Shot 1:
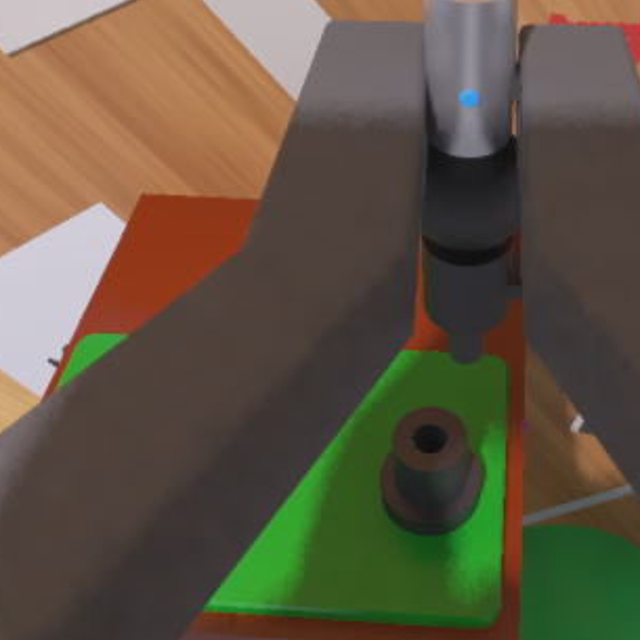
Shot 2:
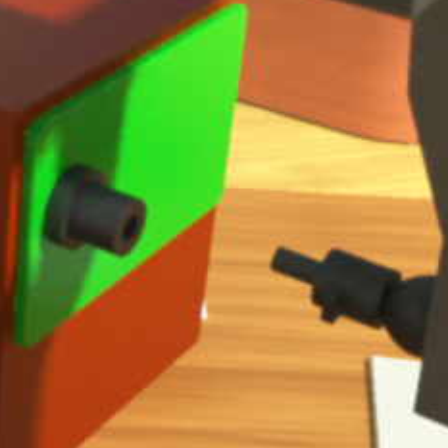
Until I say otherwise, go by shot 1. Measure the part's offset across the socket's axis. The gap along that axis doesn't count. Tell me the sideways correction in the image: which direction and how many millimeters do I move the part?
Left, 4.3 mm

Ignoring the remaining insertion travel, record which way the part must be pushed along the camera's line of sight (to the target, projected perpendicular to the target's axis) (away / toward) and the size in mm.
Away, 8.1 mm

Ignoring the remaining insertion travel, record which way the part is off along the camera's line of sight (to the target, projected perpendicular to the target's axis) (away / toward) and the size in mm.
Toward, 8.1 mm

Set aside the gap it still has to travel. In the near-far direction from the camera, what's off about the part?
It's too near the camera.
